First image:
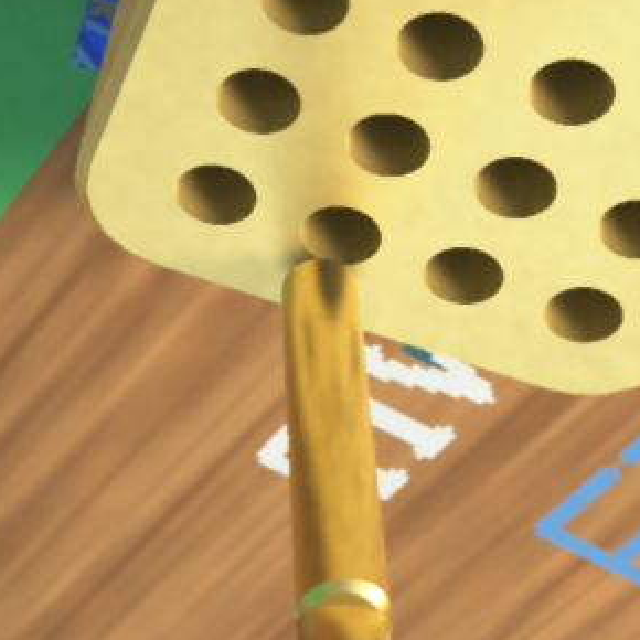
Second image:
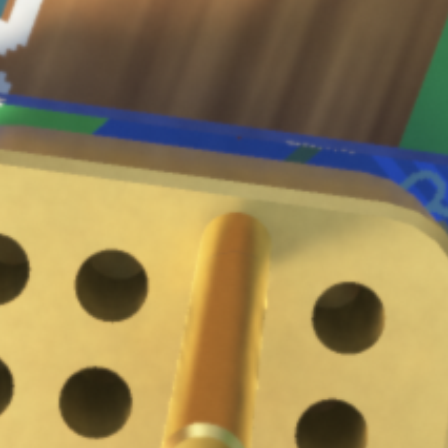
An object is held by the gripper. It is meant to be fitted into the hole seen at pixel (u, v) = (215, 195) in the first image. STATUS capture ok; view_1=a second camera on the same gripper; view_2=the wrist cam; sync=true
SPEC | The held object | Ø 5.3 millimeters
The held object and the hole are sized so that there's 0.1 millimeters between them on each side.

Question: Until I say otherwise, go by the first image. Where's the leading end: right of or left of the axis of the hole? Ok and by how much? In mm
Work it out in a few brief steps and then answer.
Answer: Leading end at (319, 287), hole at (215, 195)
Gap along the axis ≈ 0.7 mm
Pushed straight in, it lands at (320, 280)
Its miss has a component of 116.9 px right
Scale that way ≈ 14.78 px/mm
Offset = 116.9 / 14.78 = 7.9 mm
So: 7.9 mm right
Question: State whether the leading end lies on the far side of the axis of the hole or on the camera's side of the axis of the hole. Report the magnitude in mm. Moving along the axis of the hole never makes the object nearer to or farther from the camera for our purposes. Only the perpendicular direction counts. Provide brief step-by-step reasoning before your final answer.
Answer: Leading end at (319, 287), hole at (215, 195)
Gap along the axis ≈ 0.7 mm
Pushed straight in, it lands at (320, 280)
Its miss has a component of 67.8 px away from the camera
Scale that way ≈ 10.57 px/mm
Offset = 67.8 / 10.57 = 6.4 mm
So: 6.4 mm to the far side
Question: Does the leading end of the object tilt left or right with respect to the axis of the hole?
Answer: left
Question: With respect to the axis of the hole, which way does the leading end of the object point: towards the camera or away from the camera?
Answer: away
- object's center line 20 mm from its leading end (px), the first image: (332, 465)
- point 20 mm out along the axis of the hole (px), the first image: (172, 420)
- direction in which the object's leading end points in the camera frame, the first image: [-0.05, -0.49, 0.87]
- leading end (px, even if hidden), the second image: (236, 242)
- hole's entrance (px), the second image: (348, 318)
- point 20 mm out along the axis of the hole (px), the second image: (373, 376)
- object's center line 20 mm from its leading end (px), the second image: (219, 361)
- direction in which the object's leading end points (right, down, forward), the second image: [0.08, -0.30, 0.95]
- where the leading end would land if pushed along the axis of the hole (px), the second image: (236, 241)
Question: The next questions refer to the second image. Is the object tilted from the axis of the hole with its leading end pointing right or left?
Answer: right
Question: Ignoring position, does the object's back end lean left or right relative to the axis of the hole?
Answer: left
